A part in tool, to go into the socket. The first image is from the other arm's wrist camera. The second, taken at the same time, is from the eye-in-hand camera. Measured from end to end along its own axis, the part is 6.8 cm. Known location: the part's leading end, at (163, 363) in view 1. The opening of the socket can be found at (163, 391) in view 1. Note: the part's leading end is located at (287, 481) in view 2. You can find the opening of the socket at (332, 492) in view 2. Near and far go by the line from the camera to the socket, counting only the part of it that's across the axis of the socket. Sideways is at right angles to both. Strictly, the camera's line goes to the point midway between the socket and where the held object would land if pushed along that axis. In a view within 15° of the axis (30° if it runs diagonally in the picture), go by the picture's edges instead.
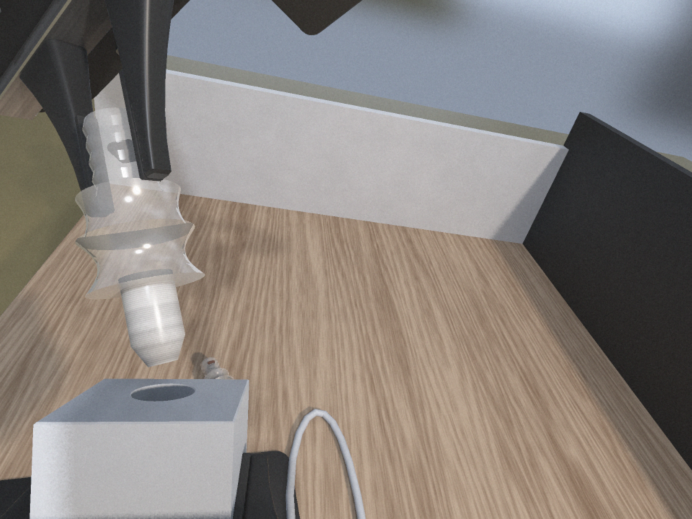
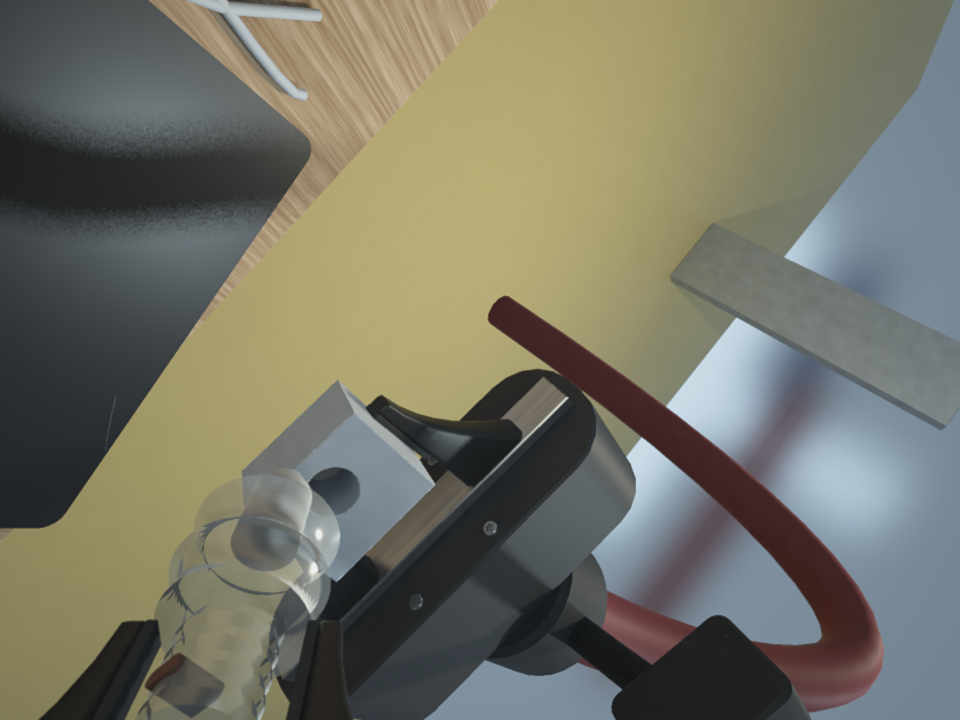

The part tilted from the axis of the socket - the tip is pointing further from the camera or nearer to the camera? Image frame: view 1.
nearer
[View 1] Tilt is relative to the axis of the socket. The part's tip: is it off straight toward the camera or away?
Toward, by 11°.
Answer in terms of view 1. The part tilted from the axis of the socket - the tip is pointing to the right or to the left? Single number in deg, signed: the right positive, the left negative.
+12
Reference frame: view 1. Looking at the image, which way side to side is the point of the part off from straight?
Right
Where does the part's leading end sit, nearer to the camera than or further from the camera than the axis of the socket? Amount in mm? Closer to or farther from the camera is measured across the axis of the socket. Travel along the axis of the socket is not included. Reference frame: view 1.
further, 13.1 mm
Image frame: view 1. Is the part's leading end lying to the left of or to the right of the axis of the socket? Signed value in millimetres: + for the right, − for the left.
-0.4
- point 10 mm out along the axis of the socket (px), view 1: (165, 349)
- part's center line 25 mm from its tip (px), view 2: (263, 548)
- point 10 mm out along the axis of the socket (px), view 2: (339, 512)
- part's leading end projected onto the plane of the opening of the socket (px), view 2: (286, 474)
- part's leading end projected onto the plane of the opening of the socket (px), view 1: (162, 378)
